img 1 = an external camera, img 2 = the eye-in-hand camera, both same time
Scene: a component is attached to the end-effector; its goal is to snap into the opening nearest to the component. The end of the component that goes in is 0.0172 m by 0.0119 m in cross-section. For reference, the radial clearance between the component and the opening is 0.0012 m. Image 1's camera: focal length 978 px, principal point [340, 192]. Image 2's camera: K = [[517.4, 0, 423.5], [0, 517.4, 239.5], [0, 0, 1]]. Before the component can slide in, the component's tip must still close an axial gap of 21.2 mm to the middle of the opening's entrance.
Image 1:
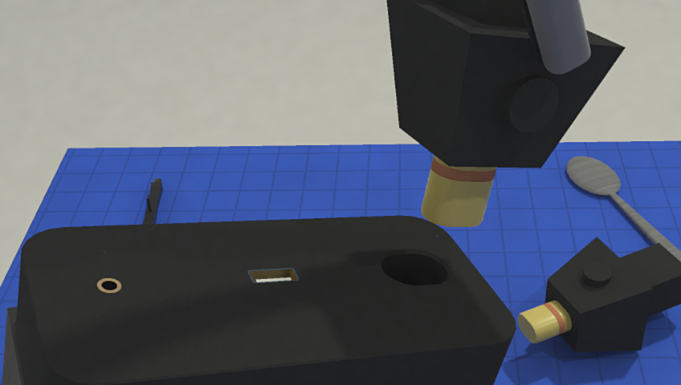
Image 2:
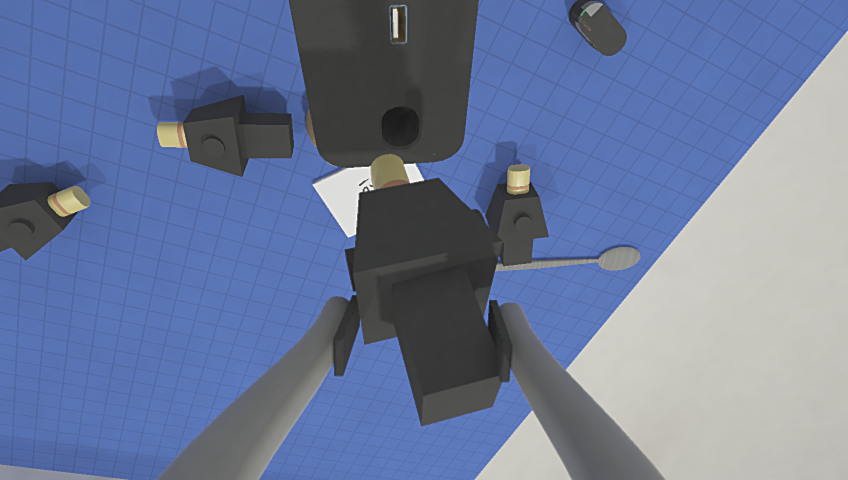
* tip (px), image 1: [451, 217]
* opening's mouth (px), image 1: [415, 266]
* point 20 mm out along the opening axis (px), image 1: [435, 206]
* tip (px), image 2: [386, 171]
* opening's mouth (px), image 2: [400, 128]
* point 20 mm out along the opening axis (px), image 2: [405, 165]
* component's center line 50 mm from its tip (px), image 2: [423, 287]
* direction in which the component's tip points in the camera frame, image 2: [-0.27, -0.78, 0.57]
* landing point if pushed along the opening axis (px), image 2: [382, 131]
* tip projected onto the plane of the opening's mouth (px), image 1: [429, 281]
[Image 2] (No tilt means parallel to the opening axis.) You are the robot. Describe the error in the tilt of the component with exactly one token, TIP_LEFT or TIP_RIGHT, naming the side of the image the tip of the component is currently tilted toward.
TIP_LEFT
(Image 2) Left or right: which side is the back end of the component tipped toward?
Right
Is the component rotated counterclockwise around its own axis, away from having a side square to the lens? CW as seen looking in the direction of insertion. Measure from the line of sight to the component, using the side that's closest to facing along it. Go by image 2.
no
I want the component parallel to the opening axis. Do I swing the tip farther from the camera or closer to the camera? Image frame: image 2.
farther
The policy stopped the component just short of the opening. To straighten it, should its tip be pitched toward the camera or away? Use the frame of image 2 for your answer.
Its tip should be pitched away from the camera.
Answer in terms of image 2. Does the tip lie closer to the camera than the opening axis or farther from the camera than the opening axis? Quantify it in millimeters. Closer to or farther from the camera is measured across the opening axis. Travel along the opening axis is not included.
farther, 0.5 mm
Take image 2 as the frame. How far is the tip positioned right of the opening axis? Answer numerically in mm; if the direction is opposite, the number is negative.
-6.9
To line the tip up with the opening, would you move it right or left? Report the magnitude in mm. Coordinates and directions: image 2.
right, 6.9 mm
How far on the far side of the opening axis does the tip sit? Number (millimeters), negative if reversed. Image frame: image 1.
-4.9
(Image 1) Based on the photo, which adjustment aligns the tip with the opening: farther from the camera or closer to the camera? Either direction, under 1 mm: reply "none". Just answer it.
farther
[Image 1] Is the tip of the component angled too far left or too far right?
Too far right
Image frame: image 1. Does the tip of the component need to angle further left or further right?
Further left
